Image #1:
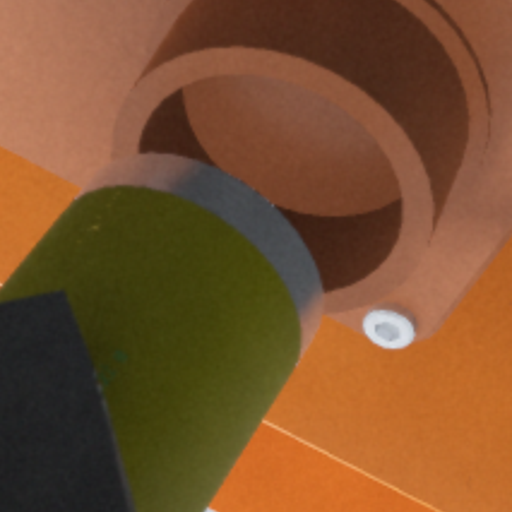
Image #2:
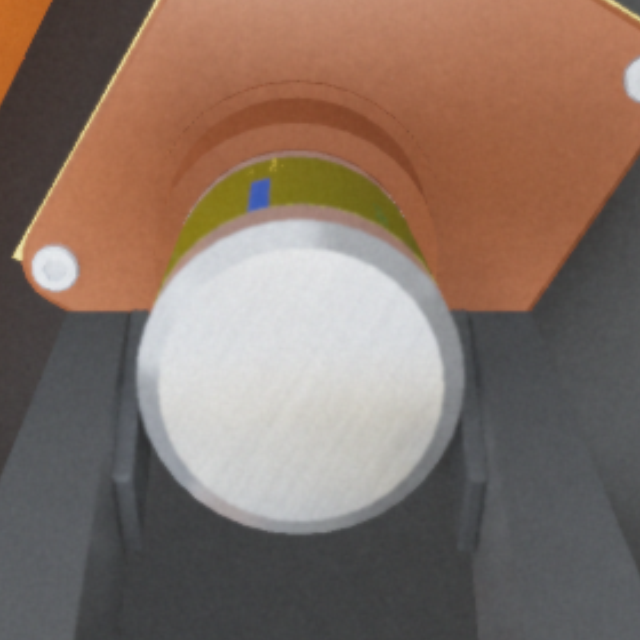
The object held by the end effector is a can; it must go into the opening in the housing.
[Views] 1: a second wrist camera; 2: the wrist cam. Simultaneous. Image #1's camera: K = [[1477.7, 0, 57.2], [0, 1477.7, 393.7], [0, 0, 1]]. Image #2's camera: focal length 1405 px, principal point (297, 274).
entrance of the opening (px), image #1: (266, 190)
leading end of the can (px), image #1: (205, 253)
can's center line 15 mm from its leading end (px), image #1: (135, 350)
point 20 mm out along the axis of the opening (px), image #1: (199, 318)
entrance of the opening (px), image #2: (295, 262)
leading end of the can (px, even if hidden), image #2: (295, 266)
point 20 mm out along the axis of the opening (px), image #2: (295, 319)
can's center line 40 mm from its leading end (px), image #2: (299, 361)
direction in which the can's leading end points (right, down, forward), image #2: [-0.01, -0.22, 0.98]
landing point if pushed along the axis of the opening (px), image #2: (295, 239)
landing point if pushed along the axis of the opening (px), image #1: (239, 189)
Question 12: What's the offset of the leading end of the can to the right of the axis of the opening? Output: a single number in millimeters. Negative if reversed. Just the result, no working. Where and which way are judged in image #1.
-2.5
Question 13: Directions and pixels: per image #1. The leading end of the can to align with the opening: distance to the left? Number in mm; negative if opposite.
-2.5
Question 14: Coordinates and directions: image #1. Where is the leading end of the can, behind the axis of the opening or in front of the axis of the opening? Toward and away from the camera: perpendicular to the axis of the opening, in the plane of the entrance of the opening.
behind
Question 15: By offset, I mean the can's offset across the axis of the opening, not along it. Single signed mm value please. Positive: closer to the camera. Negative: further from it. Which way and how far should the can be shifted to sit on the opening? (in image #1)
1.6
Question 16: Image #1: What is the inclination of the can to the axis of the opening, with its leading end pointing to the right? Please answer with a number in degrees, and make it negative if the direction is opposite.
6
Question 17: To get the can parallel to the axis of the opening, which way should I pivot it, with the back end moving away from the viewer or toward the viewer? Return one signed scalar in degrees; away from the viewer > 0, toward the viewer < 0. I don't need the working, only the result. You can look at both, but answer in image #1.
-3
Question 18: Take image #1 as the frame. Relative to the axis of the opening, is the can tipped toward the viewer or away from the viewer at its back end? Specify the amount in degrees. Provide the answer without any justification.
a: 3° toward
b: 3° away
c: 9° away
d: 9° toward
b
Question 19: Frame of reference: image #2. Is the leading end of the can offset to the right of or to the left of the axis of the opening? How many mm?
left, 0.1 mm
